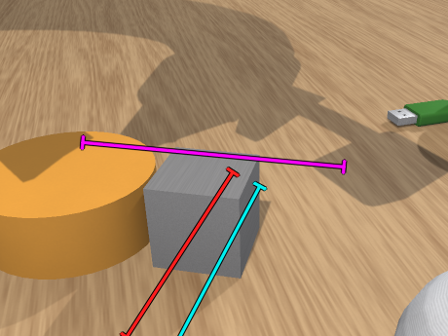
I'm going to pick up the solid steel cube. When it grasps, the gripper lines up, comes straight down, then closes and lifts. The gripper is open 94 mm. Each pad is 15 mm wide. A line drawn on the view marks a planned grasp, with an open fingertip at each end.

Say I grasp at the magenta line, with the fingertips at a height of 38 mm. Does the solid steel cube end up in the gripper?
No.
